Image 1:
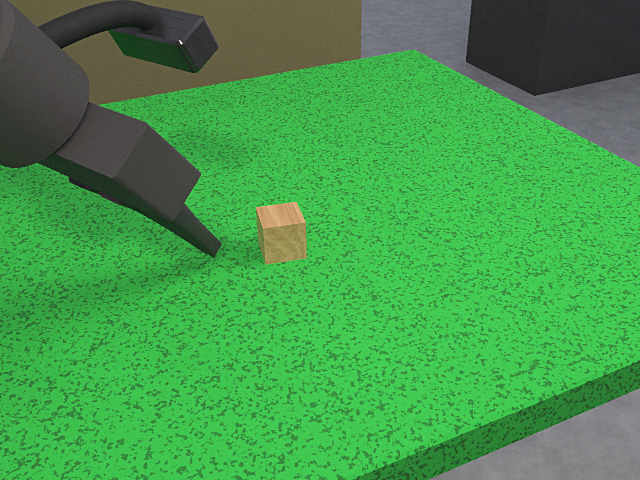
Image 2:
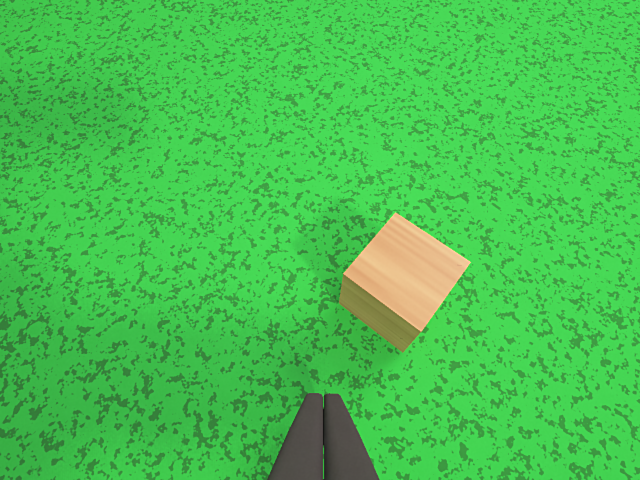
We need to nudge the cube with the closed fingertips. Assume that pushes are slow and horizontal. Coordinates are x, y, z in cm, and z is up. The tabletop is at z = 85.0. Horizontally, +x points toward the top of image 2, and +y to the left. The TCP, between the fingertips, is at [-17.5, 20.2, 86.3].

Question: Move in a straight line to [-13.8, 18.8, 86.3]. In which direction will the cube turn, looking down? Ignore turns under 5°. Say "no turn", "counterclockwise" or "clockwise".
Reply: clockwise

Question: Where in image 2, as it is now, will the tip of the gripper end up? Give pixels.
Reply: [361, 297]

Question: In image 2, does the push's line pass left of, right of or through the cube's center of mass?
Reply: Left of it

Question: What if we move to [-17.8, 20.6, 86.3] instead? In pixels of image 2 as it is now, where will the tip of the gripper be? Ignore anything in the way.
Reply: [311, 416]

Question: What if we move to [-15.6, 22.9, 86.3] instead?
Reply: [244, 346]
